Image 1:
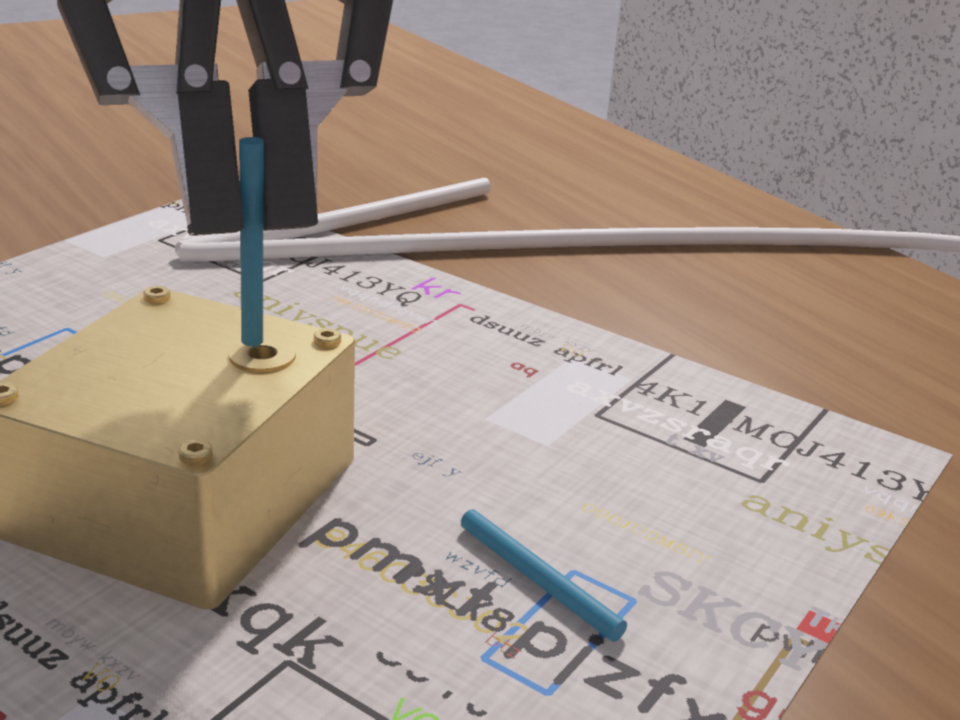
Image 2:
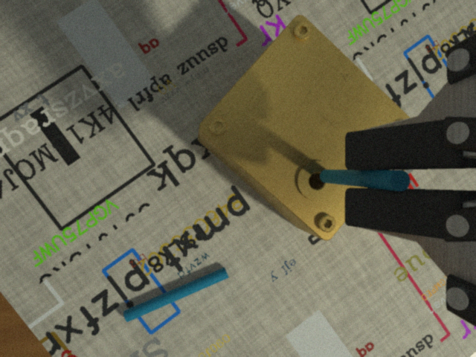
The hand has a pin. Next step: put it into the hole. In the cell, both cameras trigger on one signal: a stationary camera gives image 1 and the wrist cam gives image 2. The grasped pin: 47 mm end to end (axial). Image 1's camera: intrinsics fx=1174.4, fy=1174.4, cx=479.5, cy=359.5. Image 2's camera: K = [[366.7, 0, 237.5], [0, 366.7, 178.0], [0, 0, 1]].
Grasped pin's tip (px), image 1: [252, 341]
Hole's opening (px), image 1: [262, 352]
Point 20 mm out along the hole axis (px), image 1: [259, 271]
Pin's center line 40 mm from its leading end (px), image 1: [251, 171]
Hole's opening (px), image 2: [317, 180]
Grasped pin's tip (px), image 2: [326, 176]
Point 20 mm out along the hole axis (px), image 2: [339, 181]
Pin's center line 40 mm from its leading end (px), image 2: [385, 179]
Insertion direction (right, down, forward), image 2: [-0.13, 0.00, 0.99]
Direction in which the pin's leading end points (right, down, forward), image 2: [-0.14, -0.03, 0.99]
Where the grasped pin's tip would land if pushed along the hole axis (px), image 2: [325, 176]
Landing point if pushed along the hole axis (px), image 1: [252, 346]
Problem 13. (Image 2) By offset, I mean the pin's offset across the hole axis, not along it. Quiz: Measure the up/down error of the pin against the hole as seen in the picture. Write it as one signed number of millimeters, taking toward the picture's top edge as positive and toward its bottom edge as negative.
+2 mm
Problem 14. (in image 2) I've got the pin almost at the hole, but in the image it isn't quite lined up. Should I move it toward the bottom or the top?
bottom
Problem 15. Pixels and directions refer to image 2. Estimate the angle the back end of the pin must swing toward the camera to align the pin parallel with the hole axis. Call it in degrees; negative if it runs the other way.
1
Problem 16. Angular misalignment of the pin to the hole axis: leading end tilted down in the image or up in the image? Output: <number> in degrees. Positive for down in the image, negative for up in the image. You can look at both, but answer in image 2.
-2
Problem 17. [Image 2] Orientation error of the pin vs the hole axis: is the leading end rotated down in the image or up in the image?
Up
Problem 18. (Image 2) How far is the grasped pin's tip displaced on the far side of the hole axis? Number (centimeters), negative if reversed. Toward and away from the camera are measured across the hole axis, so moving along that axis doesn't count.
0.3
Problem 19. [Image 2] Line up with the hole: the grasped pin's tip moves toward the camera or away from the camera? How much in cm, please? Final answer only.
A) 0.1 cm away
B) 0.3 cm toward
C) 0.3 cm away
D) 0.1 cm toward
B
